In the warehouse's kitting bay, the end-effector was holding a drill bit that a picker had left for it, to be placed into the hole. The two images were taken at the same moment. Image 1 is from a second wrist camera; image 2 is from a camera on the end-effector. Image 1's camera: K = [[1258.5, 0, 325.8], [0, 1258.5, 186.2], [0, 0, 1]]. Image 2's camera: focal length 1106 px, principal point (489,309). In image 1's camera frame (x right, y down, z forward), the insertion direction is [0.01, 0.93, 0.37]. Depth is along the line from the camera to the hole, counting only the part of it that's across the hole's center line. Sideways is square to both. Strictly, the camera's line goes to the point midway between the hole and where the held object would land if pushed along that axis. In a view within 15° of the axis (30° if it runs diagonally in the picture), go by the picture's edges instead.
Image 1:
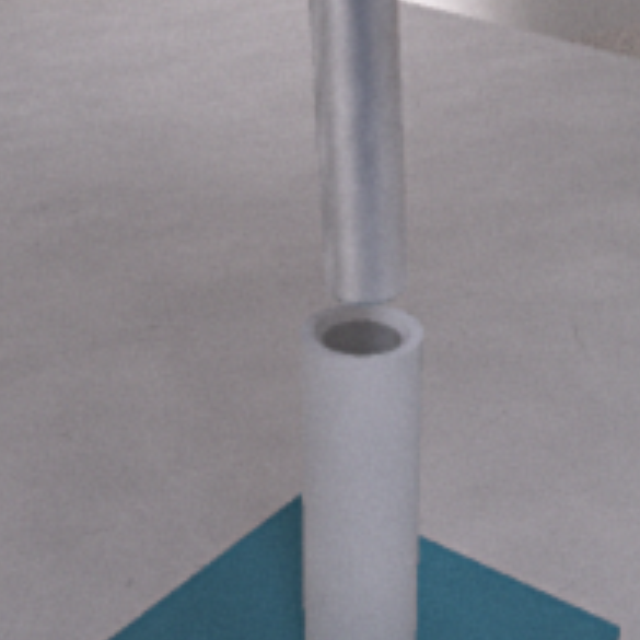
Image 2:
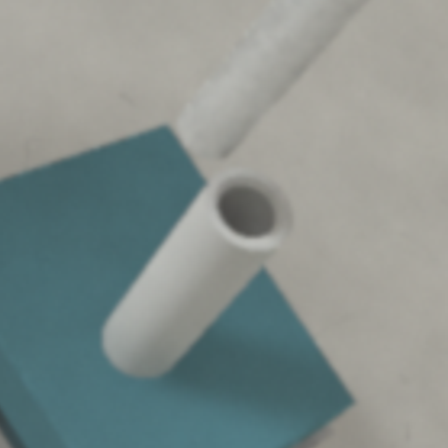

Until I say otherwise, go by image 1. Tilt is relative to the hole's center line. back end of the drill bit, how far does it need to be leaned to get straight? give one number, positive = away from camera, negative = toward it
-4°
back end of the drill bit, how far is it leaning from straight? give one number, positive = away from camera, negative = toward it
+4°
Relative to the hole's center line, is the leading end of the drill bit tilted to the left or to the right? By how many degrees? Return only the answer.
3° right
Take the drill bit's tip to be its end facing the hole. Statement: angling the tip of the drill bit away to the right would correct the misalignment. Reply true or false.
false
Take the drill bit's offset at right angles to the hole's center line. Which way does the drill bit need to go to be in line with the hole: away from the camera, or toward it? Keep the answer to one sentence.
It needs to go away from the camera.
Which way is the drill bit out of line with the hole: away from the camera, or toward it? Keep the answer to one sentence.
It is out of line toward the camera.
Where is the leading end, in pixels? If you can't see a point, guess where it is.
(367,293)
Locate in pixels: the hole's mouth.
(361,331)
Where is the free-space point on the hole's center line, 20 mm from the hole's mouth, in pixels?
(362,167)
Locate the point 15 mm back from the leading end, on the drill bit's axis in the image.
(360,153)
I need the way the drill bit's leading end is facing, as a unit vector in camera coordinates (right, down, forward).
[0.05, 0.95, 0.29]
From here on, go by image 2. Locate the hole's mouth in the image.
(249,208)
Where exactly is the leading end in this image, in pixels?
(204,136)
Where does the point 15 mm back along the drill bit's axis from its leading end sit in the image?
(255,76)
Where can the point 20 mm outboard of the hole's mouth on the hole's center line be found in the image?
(306,138)
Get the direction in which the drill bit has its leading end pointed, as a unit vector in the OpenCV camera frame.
[-0.62, 0.42, 0.67]
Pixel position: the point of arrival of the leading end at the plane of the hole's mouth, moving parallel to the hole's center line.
(178,174)
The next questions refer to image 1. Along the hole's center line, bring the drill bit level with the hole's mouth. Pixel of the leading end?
(366,383)
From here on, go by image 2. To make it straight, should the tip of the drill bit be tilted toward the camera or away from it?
The tip should be tilted 4° away from the camera.
